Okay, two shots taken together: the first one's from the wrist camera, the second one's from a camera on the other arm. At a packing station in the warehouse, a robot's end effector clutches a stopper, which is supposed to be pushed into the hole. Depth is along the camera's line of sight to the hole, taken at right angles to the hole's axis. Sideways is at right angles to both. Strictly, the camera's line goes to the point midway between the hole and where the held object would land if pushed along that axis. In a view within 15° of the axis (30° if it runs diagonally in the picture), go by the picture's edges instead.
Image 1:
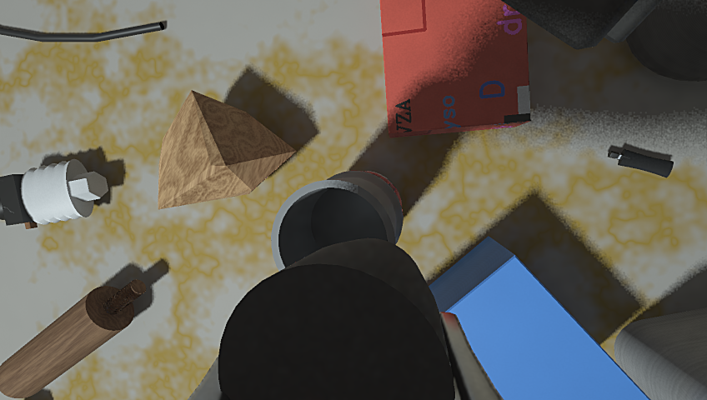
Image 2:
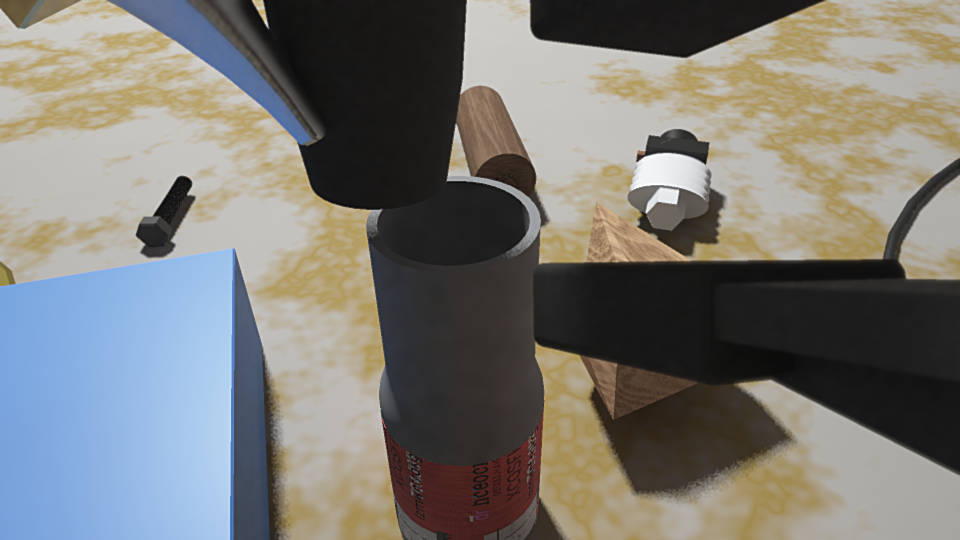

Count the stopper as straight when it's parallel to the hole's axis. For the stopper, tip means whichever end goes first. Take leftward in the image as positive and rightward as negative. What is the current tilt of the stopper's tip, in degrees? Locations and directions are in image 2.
2.4°
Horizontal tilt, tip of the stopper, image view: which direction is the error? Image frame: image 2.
Left
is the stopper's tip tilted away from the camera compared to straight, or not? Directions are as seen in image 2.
no
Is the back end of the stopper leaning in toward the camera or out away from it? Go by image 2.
away
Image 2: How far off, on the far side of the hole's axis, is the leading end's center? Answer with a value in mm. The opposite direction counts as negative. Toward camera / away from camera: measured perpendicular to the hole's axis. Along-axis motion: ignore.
-5.7
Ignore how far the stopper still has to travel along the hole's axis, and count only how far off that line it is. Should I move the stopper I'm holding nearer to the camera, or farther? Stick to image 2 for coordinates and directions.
I should move it farther.
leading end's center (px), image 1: [371, 290]
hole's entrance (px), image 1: [331, 243]
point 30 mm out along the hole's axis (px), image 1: [302, 273]
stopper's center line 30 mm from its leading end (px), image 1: [341, 354]
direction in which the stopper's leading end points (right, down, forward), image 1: [0.22, -0.07, 0.97]
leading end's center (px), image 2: [379, 177]
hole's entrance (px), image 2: [453, 219]
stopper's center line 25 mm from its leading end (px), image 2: [369, 39]
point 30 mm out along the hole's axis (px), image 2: [446, 78]
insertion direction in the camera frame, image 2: [0.02, 0.79, 0.61]
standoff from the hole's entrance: 14.3 mm
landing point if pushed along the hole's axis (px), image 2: [387, 240]
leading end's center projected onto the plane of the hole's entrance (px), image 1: [375, 273]
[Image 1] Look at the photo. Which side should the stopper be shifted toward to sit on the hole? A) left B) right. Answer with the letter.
A
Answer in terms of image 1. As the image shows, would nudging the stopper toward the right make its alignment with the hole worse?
Yes
